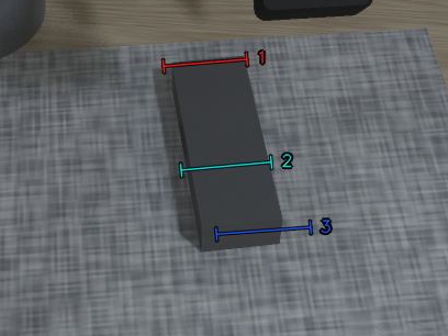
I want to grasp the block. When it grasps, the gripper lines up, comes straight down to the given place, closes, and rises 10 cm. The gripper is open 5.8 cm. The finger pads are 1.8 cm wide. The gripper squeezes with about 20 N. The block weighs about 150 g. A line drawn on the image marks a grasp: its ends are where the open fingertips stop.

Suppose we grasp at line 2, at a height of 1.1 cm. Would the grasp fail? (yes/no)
no
